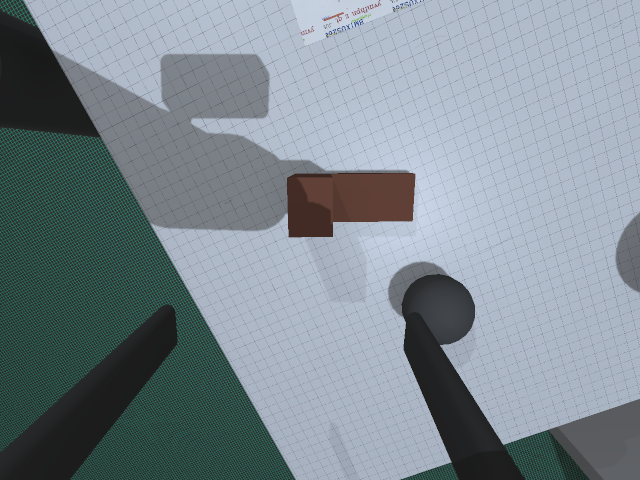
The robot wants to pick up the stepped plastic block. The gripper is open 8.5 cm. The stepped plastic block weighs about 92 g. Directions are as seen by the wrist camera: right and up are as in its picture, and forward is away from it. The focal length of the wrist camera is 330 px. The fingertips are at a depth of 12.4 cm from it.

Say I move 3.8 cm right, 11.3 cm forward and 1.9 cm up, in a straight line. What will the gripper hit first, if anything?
Nothing

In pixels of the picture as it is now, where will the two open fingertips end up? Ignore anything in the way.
(298, 257) and (416, 261)

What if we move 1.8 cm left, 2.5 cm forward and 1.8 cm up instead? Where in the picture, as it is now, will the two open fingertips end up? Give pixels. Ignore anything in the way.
(163, 270) and (351, 276)

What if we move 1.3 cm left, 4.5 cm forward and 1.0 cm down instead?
(190, 321) and (356, 326)

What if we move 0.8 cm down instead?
(177, 346) and (404, 353)

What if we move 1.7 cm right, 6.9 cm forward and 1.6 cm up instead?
(257, 267) and (402, 271)
